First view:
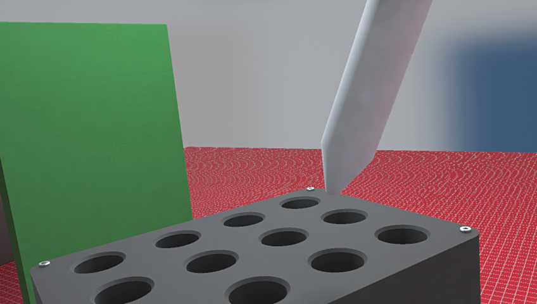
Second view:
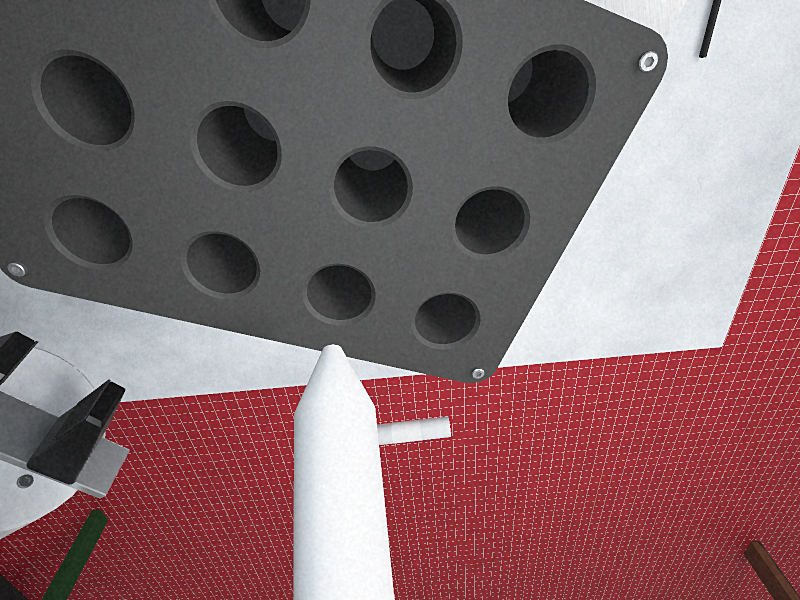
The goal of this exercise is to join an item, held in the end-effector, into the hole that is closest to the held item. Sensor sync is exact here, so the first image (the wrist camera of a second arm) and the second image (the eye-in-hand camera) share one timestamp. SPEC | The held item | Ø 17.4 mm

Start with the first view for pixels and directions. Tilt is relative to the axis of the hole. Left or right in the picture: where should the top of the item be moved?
Left
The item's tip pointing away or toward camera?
away
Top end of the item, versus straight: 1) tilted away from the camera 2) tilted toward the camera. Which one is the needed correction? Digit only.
1
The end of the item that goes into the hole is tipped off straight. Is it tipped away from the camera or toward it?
away
